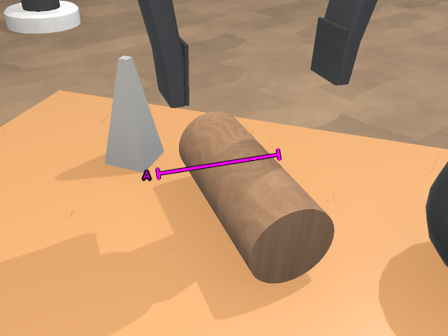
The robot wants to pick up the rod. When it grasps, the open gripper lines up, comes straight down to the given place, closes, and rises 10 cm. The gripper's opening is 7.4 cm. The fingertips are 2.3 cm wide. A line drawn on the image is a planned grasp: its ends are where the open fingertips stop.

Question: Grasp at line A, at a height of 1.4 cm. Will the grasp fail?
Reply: No
